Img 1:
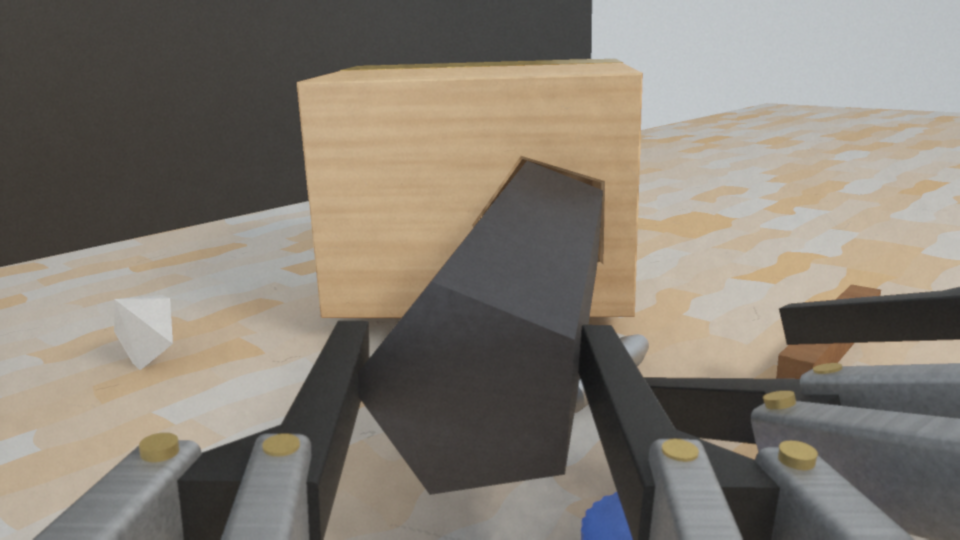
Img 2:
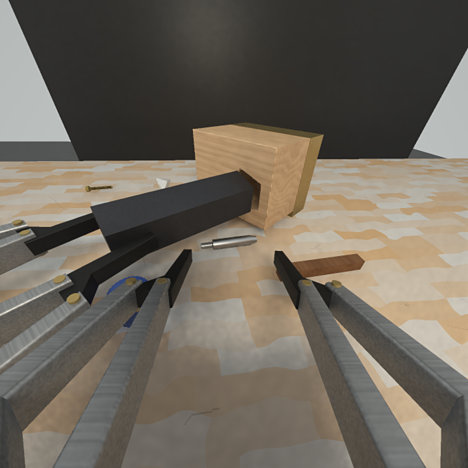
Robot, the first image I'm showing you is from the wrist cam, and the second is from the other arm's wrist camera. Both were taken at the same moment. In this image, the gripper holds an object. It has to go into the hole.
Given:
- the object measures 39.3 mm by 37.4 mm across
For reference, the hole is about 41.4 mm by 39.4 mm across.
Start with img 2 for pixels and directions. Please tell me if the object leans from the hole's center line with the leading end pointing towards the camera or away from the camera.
towards
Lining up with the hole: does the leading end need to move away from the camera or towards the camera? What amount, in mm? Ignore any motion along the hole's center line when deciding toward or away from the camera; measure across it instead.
away, 0.8 mm
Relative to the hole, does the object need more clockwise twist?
No.
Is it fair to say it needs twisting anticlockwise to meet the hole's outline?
Yes
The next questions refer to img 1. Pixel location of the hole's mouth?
[544, 224]
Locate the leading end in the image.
[544, 225]
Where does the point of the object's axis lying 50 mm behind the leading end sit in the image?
[522, 275]
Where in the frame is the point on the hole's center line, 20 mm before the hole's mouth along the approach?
[545, 241]
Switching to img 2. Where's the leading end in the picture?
[240, 192]
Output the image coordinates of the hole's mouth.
[244, 192]
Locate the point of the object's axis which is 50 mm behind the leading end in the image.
[194, 208]
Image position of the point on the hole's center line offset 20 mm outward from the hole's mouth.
[230, 198]
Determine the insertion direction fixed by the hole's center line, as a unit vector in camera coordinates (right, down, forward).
[0.68, -0.43, 0.59]
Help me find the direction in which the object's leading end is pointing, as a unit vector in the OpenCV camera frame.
[0.76, -0.37, 0.53]
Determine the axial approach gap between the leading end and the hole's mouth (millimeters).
6.6 mm
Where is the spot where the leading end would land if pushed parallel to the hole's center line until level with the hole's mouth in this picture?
[244, 190]
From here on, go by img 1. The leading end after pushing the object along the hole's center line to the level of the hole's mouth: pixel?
[544, 220]
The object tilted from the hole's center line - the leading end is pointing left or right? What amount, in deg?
right, 6.9°
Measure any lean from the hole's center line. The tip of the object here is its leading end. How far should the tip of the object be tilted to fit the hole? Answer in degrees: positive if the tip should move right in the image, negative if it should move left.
-6.9°
